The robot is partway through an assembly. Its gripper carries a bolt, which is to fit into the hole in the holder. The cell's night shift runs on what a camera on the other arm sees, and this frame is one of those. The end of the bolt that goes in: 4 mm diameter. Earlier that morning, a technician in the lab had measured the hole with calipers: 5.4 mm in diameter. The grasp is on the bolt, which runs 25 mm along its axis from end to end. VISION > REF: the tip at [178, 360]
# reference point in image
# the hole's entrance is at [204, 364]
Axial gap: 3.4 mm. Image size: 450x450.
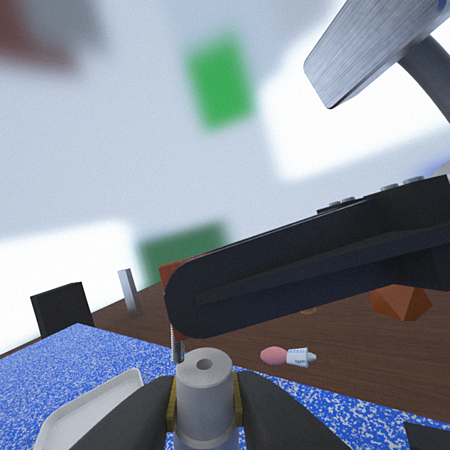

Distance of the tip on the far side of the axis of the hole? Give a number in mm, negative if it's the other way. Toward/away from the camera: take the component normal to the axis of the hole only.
-2
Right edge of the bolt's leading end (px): [184, 359]
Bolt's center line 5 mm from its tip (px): [177, 344]
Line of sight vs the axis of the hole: 55°
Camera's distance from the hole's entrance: 8.2 cm
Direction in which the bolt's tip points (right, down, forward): [0.03, 1.00, 0.03]
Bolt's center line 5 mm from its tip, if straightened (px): [177, 344]
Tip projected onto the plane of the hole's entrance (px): [178, 370]
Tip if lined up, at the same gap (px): [204, 354]
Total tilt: 0°
